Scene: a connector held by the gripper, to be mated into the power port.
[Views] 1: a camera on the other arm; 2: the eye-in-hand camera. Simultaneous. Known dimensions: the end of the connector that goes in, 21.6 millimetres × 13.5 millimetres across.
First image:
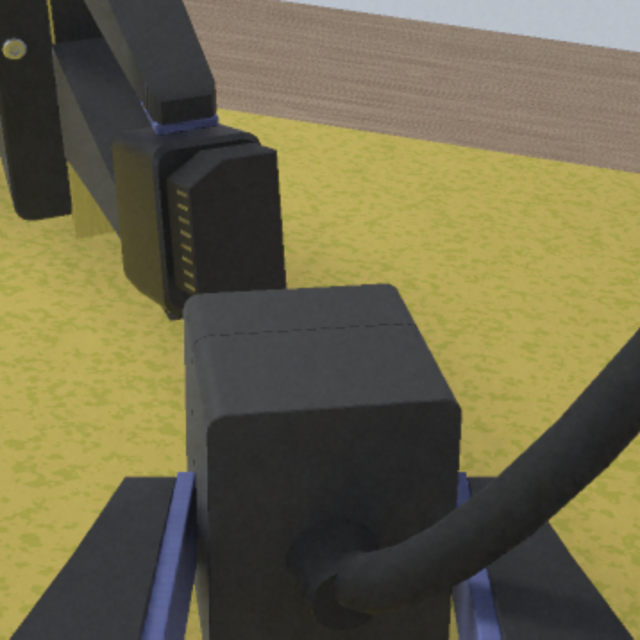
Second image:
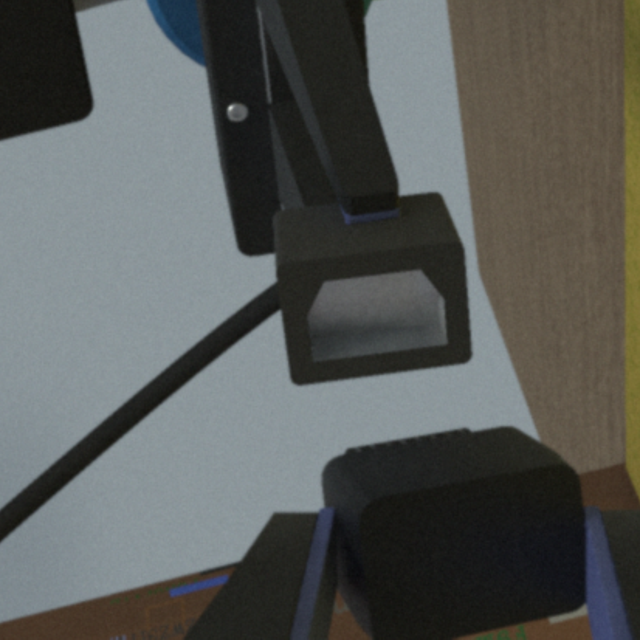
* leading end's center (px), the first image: (238, 235)
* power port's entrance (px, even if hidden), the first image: (291, 421)
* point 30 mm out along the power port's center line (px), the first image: (254, 298)
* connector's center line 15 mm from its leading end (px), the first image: (196, 215)
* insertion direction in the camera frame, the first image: [0.17, 0.35, -0.92]
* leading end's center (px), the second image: (412, 491)
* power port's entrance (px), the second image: (376, 314)
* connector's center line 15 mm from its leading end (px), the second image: (446, 524)
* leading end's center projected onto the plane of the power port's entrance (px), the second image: (375, 317)
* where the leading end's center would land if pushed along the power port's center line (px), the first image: (295, 419)
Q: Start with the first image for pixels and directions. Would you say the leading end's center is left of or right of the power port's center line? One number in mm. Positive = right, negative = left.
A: 0.4
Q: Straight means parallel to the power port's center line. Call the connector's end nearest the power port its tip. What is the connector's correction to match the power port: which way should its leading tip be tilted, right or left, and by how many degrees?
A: Left, 19 degrees
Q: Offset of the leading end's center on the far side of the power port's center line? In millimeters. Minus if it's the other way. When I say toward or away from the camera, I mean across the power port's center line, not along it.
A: -0.1
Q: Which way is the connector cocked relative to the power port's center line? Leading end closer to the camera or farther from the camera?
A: closer
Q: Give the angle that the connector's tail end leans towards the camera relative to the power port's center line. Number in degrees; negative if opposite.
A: -5
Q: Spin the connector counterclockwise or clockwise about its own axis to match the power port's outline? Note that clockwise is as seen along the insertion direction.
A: counterclockwise
